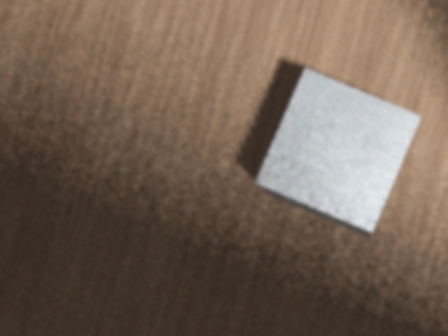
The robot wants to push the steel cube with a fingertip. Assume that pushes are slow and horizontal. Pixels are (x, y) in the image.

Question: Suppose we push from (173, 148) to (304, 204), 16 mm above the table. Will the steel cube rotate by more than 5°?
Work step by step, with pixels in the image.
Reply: In the image, it goes mostly right.
The center of mass is at (338, 158).
The push's line passes below the center of mass.
Pushing right, below the center of mass, turns it counterclockwise.
Answer: Yes.
